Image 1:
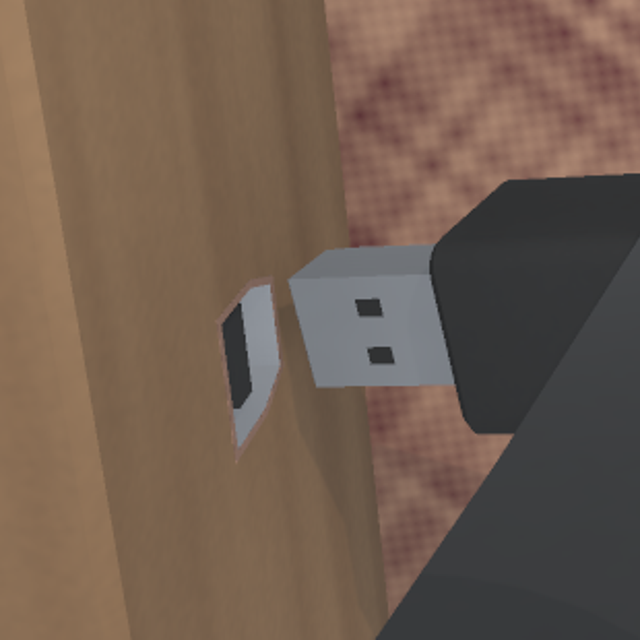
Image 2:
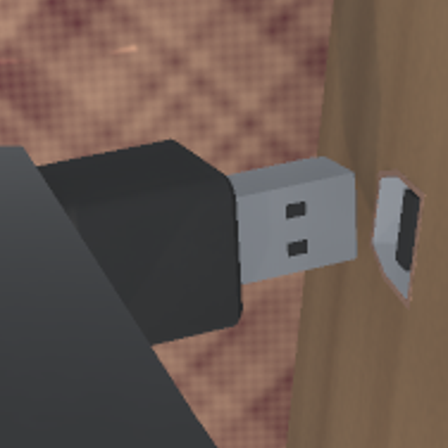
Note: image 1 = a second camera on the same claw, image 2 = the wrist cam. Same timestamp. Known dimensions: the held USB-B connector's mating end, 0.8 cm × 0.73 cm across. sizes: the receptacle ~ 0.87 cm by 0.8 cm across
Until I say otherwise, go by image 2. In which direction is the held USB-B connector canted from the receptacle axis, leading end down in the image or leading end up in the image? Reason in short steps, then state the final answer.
Leading end at (333, 200)
20 mm back along its center line: (119, 246)
If it were straight, that would be at (104, 194)
The difference has a component of 51.3 px down in the image
At about 11.48 px/mm, that's 51.3 / 11.48 = 4.5 mm
Its back end leans asin(4.5 / 20) = 13° that way, so its leading end points up in the image
So: Up
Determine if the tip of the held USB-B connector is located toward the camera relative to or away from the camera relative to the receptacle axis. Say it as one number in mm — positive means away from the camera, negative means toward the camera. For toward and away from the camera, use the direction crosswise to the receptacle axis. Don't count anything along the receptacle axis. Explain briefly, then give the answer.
Image 2: leading end at (333, 200), receptacle at (394, 229)
Image 1: leading end at (330, 307), receptacle at (253, 355)
Let g be the gap along the axis, d the offset away from image 2's camera, and s the offset downward in image 2
s ≈ -2.3 mm
In image 2 it looks 4.9 mm out along the axis: 0.93 g + 0.36 d + 0.01 s = 4.9
In image 1 it looks -3.0 mm across the axis (down is positive): -0.78 d - 0.63 s = -3.0
Solving: g = 3.1 mm, d = 5.7 mm
So: 5.7
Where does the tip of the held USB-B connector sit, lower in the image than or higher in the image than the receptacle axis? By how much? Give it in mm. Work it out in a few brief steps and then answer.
Leading end at (333, 200), receptacle at (394, 229)
Gap along the axis ≈ 3.0 mm
Pushed straight in, it lands at (367, 201)
Its miss has a component of 27.5 px up in the image
Scale that way ≈ 11.8 px/mm
Offset = 27.5 / 11.8 = 2.3 mm
So: Higher, 2.3 mm
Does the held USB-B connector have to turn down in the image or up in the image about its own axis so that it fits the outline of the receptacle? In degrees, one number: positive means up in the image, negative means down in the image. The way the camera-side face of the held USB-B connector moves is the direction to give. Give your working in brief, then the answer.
Across its leading end, its midline runs from (331, 158) to (334, 241)
Matched to the receptacle, that would run from (331, 158) to (334, 241)
So it's rolled about 0°
So: 0
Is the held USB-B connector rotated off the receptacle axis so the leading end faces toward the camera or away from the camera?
Away
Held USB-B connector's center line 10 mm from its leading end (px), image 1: (460, 303)
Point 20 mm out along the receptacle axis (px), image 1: (565, 344)
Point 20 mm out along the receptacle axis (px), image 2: (147, 222)
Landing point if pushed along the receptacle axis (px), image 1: (286, 308)
